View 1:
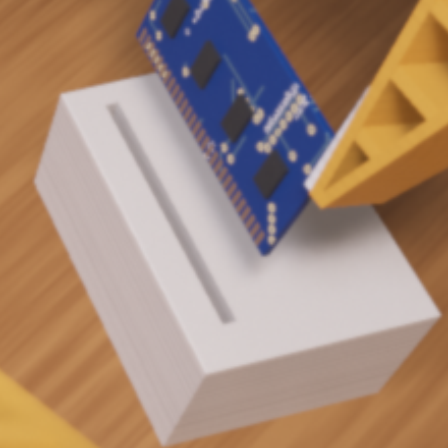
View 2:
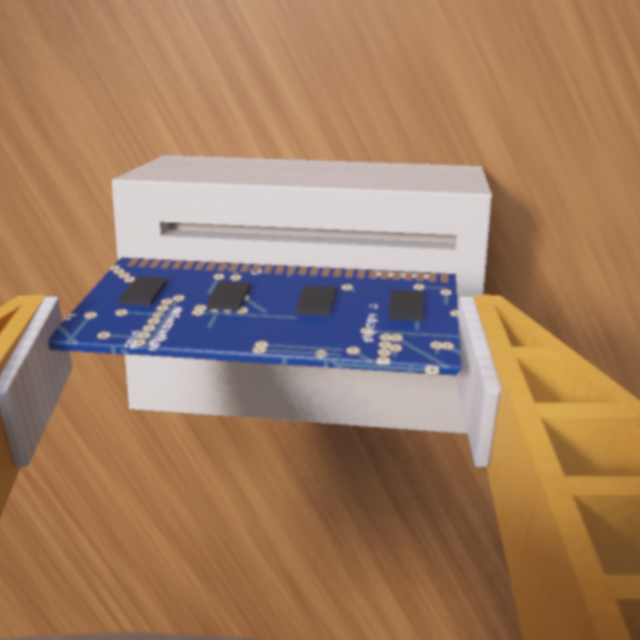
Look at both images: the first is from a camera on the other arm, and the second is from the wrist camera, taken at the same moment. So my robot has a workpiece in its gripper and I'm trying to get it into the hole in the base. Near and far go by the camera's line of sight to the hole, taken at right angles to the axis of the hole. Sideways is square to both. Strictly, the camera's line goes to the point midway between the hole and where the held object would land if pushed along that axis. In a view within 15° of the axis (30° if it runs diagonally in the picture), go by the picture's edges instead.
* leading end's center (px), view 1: (198,140)
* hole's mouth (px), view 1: (167,207)
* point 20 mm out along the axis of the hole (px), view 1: (194,150)
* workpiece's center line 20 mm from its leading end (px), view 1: (240,71)
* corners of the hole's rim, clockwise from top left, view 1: (105,105), (118,102), (237,321), (222,324)
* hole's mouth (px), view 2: (304,235)
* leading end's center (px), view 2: (284,268)
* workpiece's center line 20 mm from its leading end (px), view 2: (262,322)
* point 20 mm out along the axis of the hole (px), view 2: (287,263)
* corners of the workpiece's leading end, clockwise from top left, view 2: (126,256), (450,272), (450,281), (127,264)
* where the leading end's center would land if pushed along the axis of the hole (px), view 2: (304,235)
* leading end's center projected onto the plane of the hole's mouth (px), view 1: (168,207)
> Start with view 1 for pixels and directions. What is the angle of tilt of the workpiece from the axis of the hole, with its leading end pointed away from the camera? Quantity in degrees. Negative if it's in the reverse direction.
-5
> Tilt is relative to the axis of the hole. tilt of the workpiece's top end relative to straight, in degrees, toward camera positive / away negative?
-5°
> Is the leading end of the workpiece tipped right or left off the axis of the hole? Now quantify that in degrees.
5° left
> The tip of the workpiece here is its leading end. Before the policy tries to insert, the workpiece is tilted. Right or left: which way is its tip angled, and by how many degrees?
Left, 5 degrees
